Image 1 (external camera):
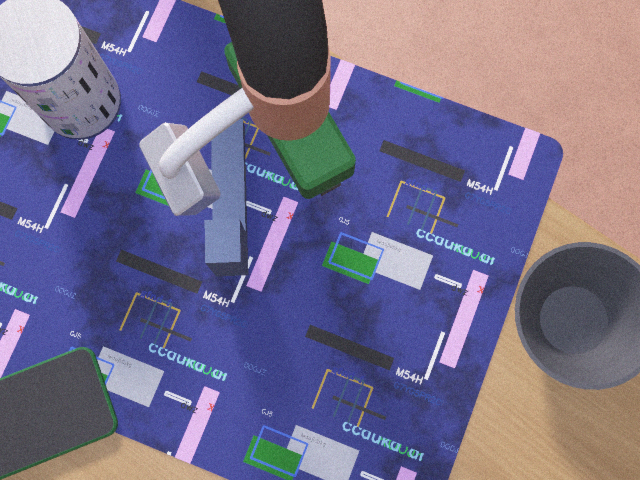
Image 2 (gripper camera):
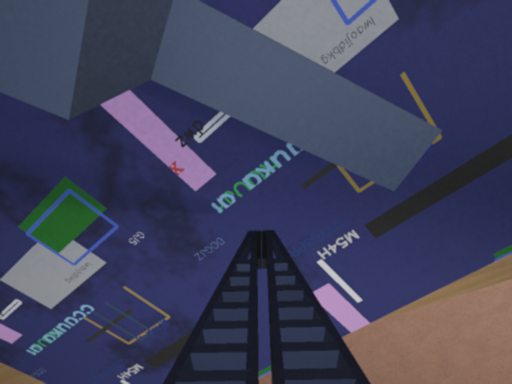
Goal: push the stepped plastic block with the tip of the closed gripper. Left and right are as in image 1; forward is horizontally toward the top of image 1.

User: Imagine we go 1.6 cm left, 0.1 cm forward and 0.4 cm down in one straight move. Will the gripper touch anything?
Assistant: No
